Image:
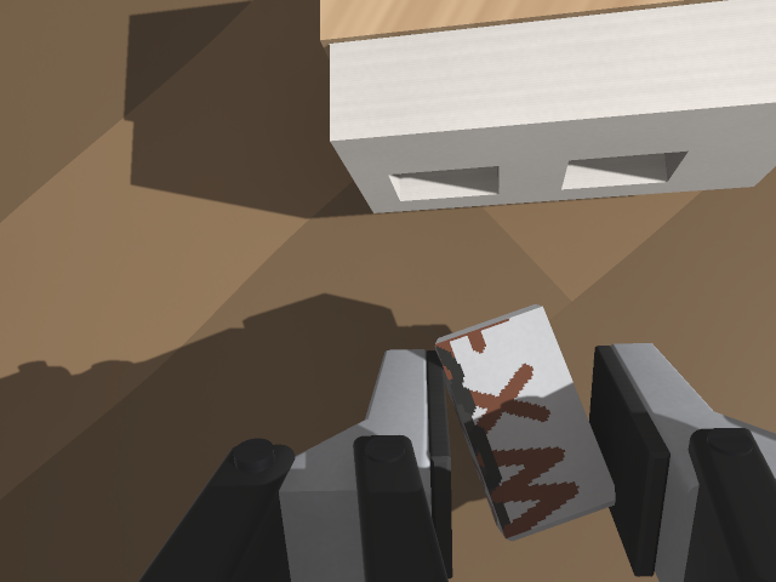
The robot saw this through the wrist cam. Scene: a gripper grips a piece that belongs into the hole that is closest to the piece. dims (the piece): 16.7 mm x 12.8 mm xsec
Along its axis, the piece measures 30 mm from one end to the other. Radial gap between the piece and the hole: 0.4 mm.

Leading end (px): (483, 326)
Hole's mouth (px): (446, 184)
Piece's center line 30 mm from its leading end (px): (555, 517)
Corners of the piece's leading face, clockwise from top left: (438, 338), (535, 304), (524, 315), (436, 346)
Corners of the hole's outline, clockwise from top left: (388, 174), (498, 166), (498, 194), (400, 201)
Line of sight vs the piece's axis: 84 degrees
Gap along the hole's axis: 24.5 mm
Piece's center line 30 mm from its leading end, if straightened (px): (493, 528)
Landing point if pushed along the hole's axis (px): (476, 176)
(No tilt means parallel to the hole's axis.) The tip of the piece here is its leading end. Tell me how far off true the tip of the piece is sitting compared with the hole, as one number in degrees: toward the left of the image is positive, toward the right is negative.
18°
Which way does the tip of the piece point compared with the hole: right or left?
Left
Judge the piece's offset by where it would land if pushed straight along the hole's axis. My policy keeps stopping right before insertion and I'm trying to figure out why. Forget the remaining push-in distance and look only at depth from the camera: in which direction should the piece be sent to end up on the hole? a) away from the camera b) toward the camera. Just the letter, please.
a
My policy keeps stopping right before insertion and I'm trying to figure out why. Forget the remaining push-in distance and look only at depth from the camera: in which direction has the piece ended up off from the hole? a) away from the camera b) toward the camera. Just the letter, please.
b
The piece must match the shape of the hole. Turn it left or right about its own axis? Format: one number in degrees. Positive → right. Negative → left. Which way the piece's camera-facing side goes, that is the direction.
-6
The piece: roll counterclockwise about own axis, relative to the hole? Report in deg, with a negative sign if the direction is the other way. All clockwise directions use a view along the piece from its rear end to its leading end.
-6
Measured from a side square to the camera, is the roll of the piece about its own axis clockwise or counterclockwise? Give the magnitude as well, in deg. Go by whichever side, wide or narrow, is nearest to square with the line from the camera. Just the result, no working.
Clockwise, 7 degrees
